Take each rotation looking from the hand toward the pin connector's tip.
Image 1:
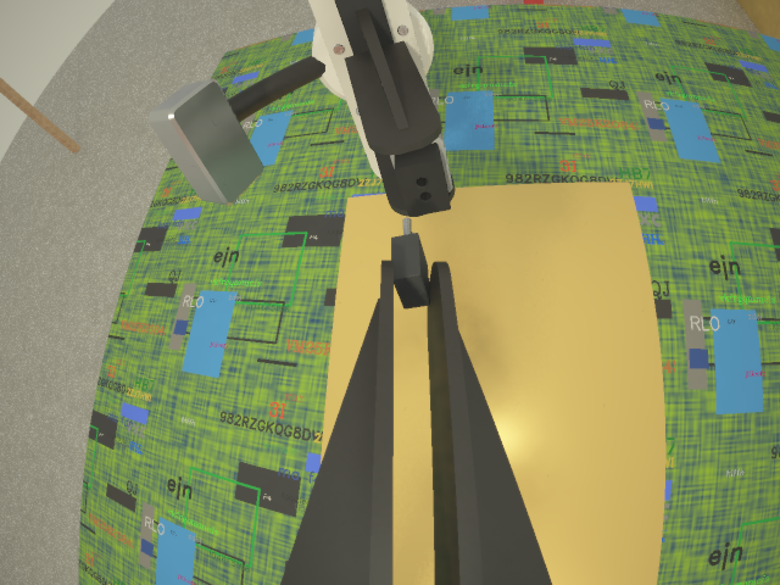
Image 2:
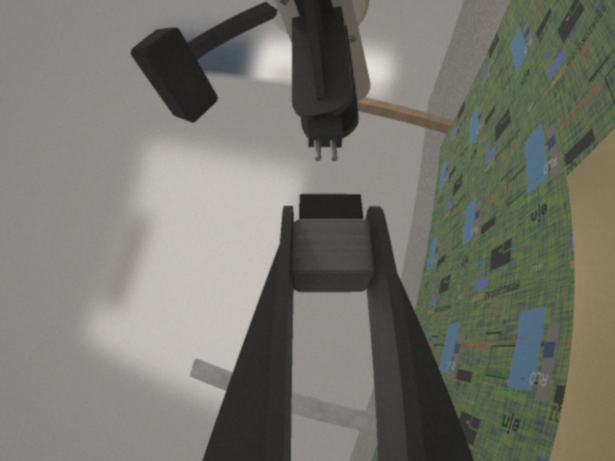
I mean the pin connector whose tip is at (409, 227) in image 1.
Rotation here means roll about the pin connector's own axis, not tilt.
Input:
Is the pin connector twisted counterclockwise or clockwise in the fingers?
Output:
counterclockwise
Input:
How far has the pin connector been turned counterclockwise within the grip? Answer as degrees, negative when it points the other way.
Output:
17
